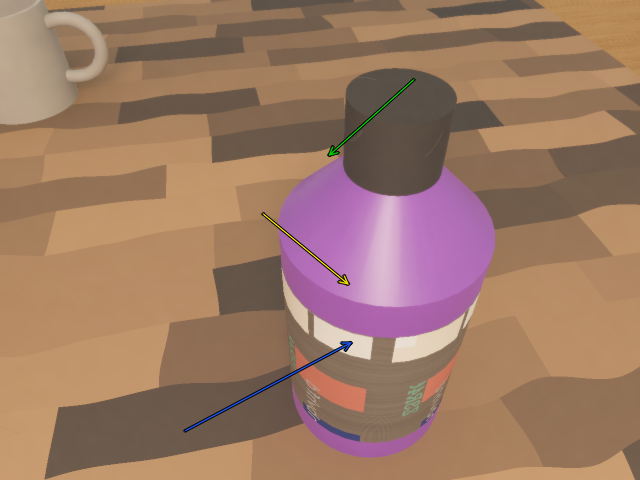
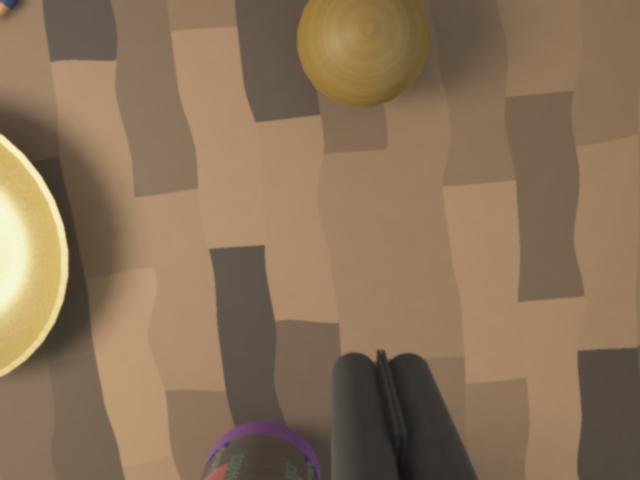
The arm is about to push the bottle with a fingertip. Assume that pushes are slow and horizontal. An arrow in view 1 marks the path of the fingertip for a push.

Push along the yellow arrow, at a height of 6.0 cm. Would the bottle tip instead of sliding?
No

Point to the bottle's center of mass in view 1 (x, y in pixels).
(375, 304)
